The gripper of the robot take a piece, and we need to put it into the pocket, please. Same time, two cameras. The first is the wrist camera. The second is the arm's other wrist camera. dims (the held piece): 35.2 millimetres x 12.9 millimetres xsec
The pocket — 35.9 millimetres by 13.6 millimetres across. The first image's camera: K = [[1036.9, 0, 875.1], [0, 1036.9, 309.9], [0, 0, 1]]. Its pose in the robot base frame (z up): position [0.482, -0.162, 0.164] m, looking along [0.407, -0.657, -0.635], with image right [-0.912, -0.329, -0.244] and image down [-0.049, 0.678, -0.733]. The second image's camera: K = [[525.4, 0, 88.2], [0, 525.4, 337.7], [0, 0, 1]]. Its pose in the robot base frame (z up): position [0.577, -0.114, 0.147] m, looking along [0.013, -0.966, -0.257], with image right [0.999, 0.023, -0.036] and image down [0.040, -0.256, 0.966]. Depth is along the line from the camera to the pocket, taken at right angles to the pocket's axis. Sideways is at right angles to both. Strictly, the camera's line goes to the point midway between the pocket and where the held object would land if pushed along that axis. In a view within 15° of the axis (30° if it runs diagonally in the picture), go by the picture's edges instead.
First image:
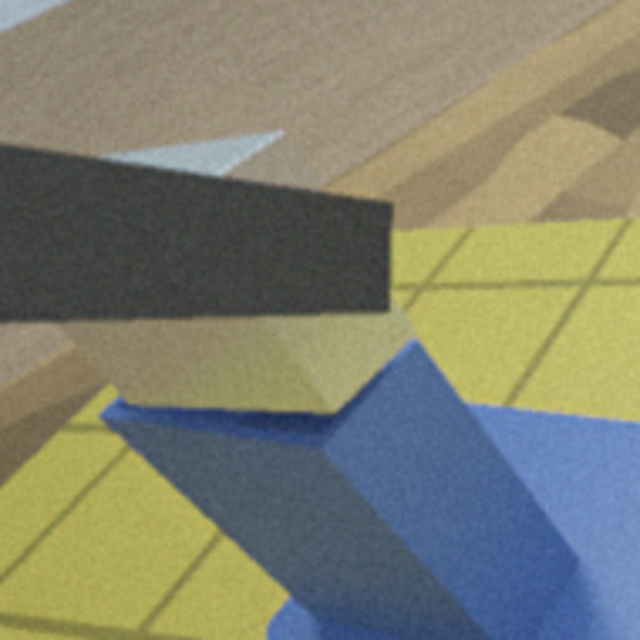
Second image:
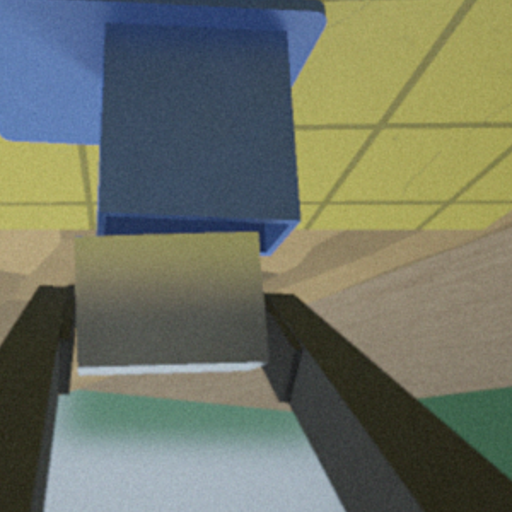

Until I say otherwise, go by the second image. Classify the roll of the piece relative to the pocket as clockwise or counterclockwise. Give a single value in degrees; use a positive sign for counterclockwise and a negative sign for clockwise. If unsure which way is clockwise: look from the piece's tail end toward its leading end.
+1.3
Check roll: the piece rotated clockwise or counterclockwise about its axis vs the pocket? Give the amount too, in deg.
Counterclockwise, 1.3°
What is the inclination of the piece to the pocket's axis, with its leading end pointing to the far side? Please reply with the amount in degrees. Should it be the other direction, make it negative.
-5.8
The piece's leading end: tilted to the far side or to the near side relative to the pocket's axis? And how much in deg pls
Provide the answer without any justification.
Near side, 5.8°
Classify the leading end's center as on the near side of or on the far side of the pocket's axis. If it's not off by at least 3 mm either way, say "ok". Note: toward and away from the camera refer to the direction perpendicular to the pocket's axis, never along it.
ok
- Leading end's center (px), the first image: [269, 370]
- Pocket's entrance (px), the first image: [254, 378]
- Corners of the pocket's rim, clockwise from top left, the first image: [114, 407], [199, 330], [400, 347], [320, 437]
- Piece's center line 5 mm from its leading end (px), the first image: [243, 335]
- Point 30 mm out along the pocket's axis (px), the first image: [66, 170]
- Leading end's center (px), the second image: [161, 245]
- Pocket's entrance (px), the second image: [191, 235]
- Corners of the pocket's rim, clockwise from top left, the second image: [106, 216], [290, 224], [266, 253], [102, 246]
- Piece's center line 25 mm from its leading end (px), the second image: [168, 367]
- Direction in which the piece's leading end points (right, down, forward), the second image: [-0.03, -0.99, 0.17]
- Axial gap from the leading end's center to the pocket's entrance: 2.9 mm
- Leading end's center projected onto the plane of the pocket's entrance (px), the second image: [161, 232]
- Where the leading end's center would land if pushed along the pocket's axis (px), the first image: [285, 387]
